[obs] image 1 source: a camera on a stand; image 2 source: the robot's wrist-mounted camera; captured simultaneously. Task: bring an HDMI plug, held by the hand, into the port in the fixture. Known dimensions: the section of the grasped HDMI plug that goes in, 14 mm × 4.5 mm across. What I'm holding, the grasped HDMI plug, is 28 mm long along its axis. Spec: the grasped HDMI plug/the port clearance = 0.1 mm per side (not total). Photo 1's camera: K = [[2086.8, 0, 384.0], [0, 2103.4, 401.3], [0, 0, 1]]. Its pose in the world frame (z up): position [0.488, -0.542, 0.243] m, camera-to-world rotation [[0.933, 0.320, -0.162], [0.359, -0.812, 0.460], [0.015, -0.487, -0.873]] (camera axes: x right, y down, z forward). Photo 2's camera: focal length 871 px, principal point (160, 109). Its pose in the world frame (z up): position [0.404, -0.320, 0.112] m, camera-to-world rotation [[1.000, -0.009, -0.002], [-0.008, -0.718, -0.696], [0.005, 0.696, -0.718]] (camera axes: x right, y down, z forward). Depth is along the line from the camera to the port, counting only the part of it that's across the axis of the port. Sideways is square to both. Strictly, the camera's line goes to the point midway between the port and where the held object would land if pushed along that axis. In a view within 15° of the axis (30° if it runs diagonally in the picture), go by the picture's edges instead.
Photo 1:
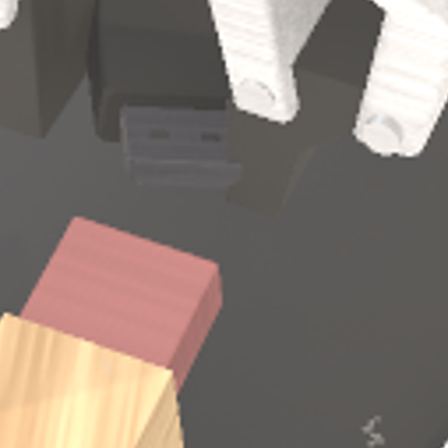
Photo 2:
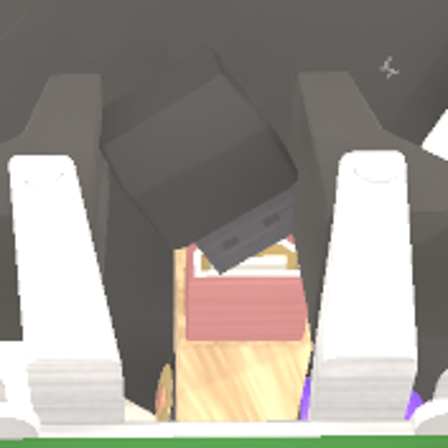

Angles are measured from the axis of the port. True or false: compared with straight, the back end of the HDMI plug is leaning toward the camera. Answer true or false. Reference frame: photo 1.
false

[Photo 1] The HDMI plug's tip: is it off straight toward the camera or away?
Toward, by 18°.

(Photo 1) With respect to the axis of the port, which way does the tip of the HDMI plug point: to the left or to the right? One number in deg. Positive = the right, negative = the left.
26

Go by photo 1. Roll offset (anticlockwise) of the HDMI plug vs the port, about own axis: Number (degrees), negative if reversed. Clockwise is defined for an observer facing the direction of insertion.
12

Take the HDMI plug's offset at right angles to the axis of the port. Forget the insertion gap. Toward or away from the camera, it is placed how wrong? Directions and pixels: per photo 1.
Too much toward the camera

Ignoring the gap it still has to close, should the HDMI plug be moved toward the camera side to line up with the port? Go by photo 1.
No
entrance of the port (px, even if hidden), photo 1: (149, 258)
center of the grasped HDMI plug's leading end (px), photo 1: (186, 175)
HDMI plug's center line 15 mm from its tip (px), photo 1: (172, 84)
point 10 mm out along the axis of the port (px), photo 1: (183, 193)
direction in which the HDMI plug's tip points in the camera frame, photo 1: [0.16, 0.80, -0.58]
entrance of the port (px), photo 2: (249, 257)
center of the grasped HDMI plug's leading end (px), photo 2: (261, 240)
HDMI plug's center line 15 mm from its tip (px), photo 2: (208, 168)
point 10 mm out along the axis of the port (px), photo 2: (253, 214)
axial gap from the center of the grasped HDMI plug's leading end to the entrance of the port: 9.7 mm
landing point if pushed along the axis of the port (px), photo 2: (256, 281)
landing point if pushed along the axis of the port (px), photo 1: (152, 239)
